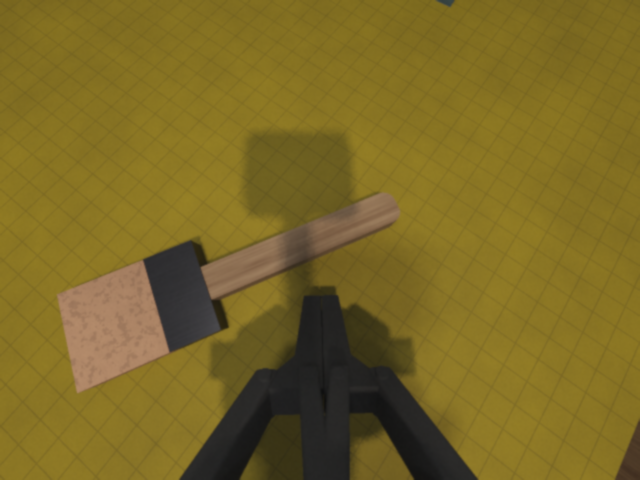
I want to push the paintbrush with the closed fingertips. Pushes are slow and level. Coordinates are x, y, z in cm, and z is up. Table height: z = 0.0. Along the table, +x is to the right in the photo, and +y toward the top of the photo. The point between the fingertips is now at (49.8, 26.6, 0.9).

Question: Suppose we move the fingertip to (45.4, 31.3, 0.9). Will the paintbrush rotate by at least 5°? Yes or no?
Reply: Yes
